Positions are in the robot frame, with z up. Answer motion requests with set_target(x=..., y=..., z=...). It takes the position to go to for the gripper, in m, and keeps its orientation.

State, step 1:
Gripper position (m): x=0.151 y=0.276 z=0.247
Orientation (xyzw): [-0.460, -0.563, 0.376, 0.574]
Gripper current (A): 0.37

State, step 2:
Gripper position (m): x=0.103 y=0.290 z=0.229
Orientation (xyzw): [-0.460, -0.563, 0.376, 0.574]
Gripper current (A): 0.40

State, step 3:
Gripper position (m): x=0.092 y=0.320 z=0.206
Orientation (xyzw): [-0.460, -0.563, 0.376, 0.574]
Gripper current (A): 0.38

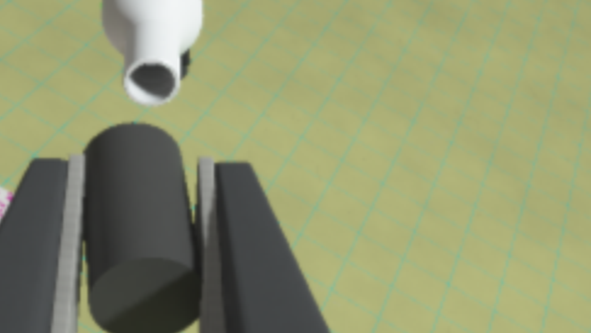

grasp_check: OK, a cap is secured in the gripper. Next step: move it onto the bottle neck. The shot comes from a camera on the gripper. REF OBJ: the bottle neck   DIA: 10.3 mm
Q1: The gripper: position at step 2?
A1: x=0.103 y=0.290 z=0.229
